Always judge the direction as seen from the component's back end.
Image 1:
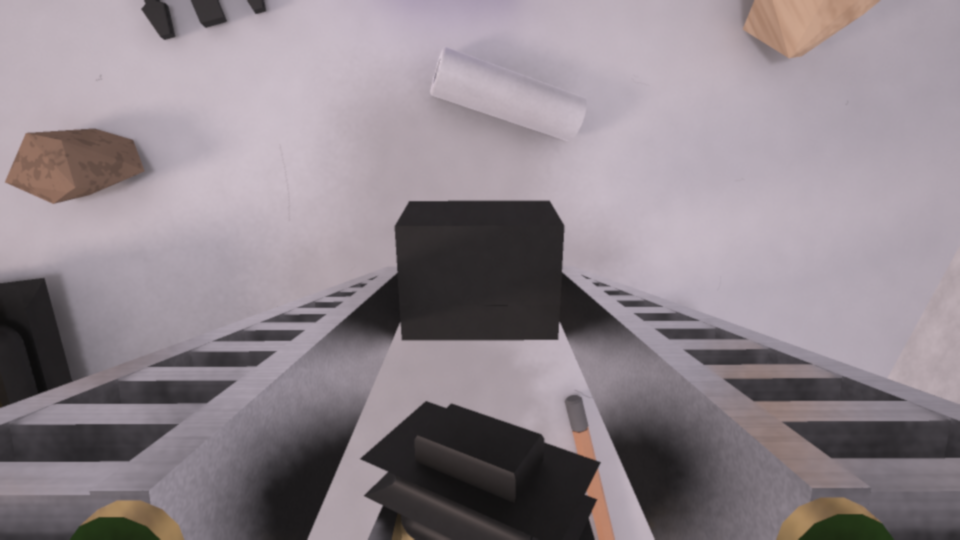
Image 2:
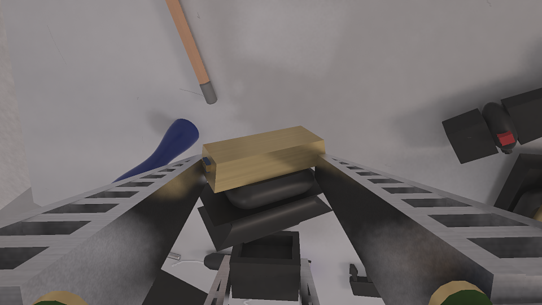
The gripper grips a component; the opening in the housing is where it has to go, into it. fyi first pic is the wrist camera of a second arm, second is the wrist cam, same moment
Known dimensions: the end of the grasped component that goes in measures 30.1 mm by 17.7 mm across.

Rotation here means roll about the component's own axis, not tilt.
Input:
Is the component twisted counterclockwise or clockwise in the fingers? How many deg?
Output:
25.2° counterclockwise
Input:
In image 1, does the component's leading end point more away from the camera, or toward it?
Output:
Toward
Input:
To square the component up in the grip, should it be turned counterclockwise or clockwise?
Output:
Clockwise
